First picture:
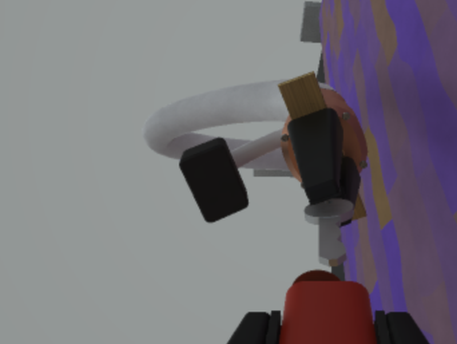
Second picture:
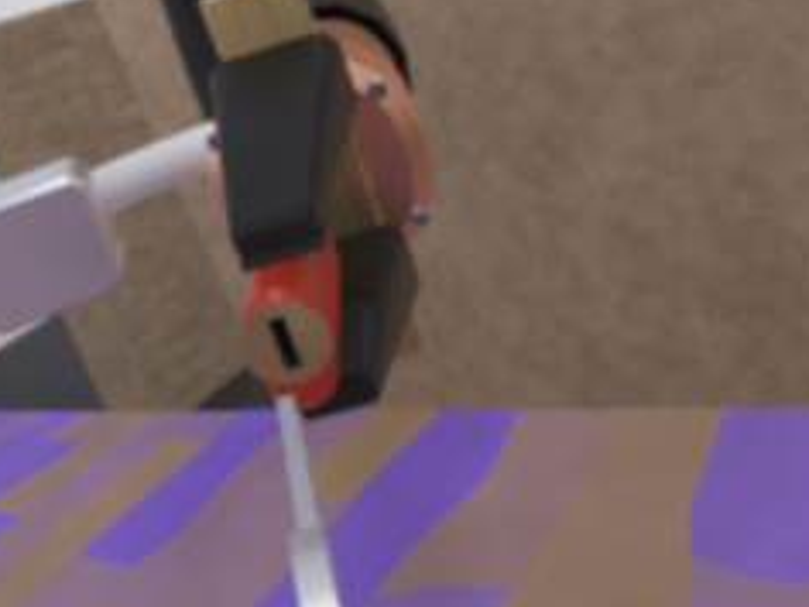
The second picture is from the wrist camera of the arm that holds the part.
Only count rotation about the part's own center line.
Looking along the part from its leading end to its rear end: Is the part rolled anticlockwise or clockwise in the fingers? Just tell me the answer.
clockwise
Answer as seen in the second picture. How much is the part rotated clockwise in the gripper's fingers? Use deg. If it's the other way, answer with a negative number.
-14
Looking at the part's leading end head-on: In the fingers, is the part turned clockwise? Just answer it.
yes
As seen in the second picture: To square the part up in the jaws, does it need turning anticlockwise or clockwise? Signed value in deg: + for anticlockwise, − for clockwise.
-14
